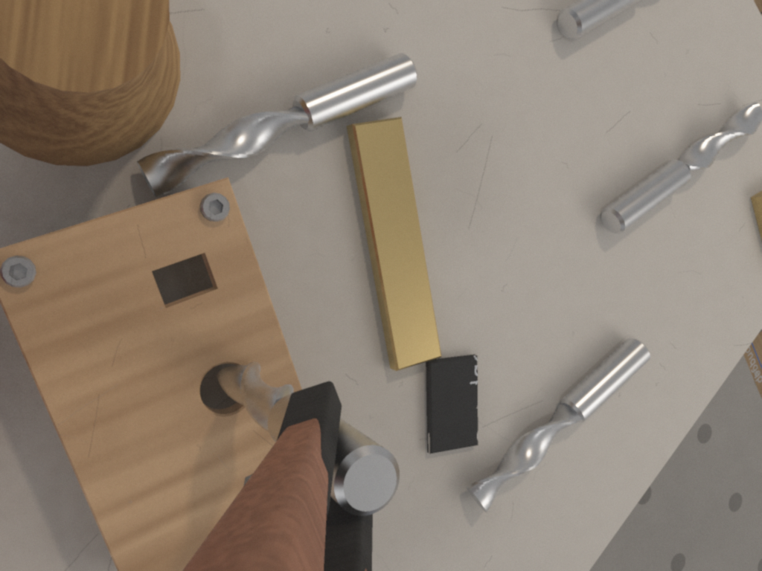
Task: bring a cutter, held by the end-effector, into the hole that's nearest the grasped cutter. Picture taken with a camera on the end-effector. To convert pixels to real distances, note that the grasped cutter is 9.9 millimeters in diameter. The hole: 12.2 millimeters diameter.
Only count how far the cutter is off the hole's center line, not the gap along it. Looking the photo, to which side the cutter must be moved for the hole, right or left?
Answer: Left

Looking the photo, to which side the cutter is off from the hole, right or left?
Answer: Right

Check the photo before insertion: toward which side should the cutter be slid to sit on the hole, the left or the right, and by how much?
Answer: The left, 2.8 mm

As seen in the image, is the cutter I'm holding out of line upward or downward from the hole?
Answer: upward

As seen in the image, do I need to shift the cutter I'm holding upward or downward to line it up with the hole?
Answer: downward
